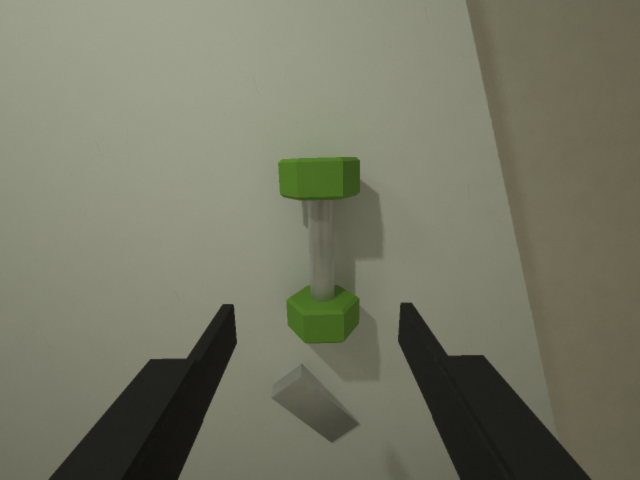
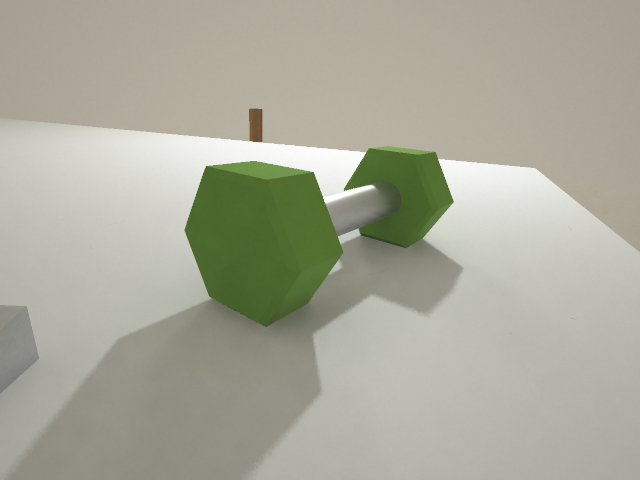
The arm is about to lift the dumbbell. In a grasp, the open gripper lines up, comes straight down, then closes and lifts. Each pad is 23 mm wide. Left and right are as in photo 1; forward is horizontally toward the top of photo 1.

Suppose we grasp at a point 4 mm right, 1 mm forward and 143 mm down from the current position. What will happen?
It's held firmly, and lifts cleanly.
